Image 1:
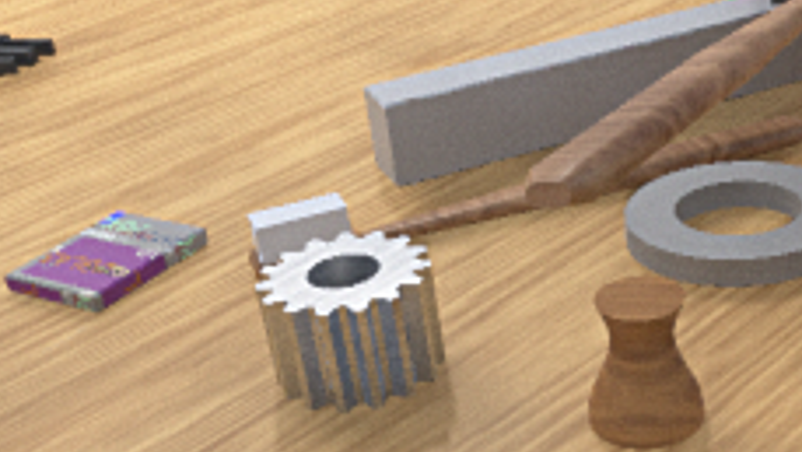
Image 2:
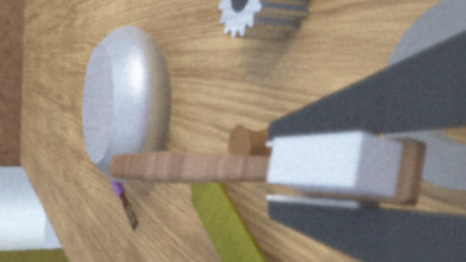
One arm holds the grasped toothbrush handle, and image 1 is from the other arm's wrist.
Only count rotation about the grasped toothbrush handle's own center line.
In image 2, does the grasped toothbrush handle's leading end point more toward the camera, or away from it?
Away
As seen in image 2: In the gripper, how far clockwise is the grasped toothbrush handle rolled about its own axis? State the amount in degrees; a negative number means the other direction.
11
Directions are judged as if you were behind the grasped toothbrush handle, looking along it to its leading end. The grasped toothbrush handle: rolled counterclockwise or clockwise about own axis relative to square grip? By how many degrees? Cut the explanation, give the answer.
Clockwise, 11 degrees
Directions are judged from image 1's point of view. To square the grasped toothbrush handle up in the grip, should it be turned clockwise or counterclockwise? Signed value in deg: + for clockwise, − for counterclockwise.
11
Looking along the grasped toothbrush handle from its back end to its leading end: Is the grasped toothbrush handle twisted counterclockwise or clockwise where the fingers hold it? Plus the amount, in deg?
Clockwise, 11 degrees
